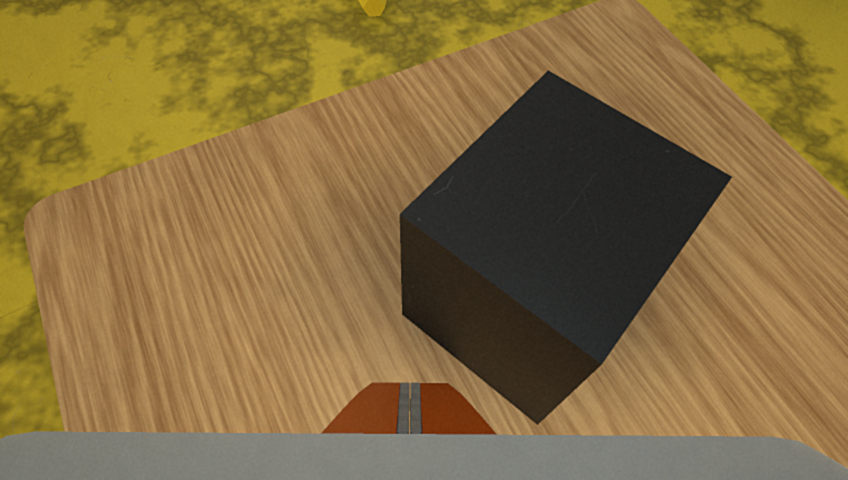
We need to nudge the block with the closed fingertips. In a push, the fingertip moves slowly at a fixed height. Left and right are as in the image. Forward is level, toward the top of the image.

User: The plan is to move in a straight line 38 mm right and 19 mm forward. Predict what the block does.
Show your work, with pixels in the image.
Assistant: The push goes from [409, 404] to [553, 333].
In the image, it goes mostly right.
The center of mass is at [542, 255]. Projected to the push's height, it's at [551, 236].
The push's line passes below the center of mass.
Pushing right, below the center of mass, turns it counterclockwise.
Answer: It slides, and turns counterclockwise by about 20° (seen from above).
